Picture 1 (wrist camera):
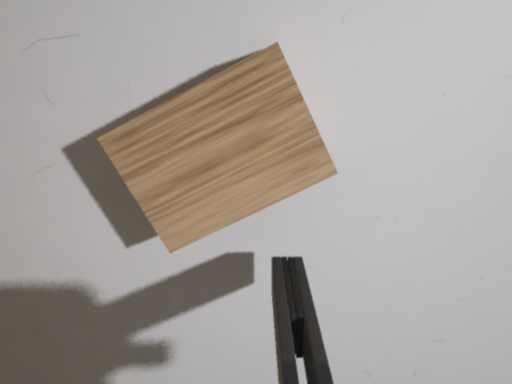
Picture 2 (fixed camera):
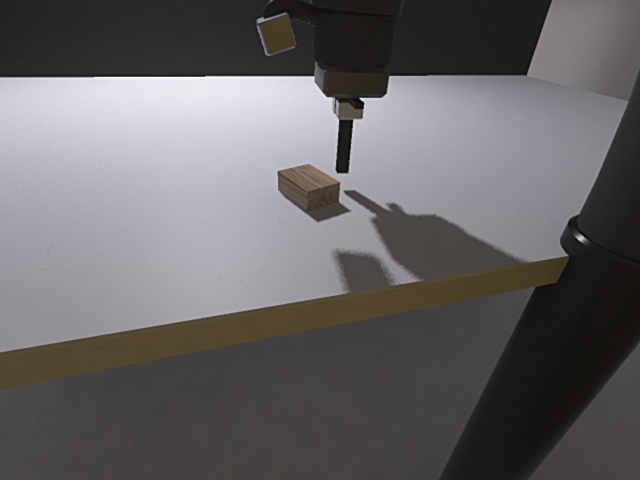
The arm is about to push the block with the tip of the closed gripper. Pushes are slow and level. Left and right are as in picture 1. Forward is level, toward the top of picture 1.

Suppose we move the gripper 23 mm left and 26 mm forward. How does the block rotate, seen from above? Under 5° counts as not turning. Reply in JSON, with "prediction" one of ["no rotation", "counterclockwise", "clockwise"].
{"prediction": "clockwise"}
